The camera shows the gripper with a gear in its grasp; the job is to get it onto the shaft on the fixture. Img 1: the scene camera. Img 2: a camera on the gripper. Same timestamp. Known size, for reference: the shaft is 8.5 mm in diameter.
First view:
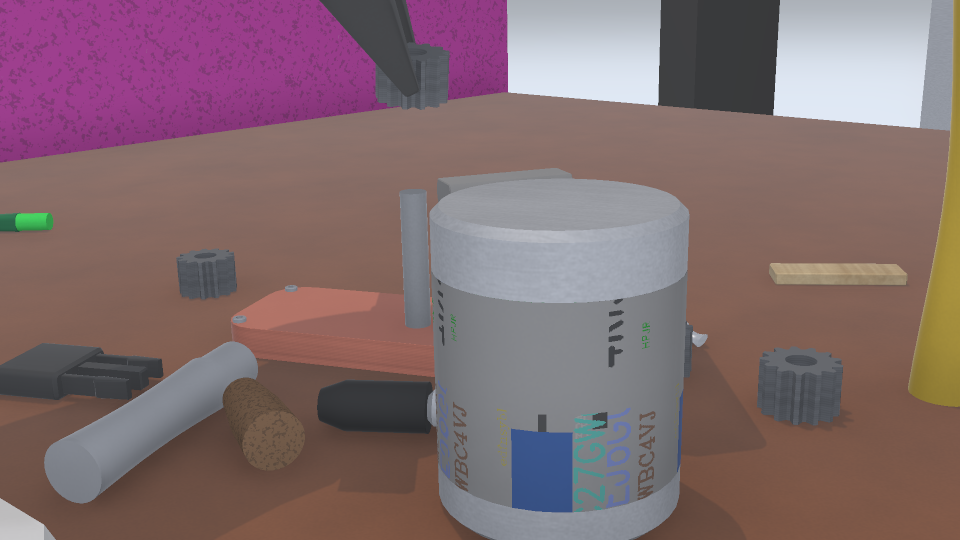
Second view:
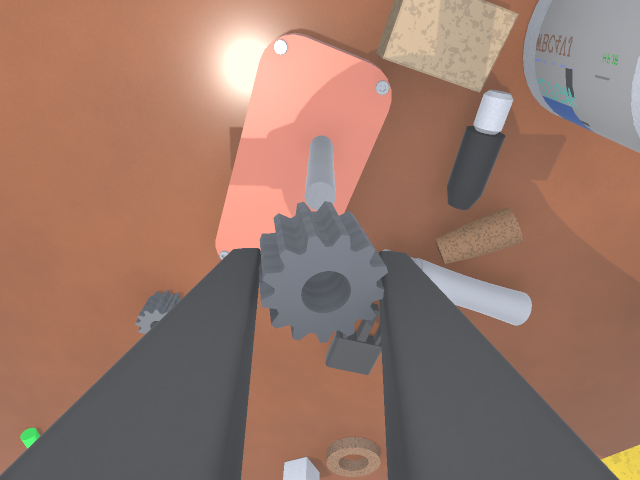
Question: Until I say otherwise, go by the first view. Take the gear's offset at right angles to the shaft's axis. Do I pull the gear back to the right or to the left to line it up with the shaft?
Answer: left

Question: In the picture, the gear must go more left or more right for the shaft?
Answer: More left

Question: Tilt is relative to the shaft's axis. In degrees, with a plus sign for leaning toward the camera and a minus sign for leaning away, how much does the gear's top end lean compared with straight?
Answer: +11°

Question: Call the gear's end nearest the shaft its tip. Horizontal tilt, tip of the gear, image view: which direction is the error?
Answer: Left

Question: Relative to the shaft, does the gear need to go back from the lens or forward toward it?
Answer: Forward toward the lens, 1.1 mm.
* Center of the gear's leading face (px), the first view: (412, 98)
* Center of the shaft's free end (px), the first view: (412, 191)
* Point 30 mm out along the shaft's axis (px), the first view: (409, 96)
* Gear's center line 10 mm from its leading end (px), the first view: (412, 67)
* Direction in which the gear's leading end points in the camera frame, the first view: [-0.04, 0.89, 0.45]
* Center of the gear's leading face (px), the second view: (313, 251)
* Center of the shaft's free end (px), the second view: (320, 196)
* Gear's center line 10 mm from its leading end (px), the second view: (321, 277)
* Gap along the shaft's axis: 29.3 mm
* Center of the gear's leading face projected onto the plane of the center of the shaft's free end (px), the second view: (315, 193)
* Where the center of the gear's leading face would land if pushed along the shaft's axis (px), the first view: (415, 190)

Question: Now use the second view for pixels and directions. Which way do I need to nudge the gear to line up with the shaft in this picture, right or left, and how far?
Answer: Right, 1.2 mm

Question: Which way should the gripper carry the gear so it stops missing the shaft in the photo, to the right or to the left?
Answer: It should carry it to the right.
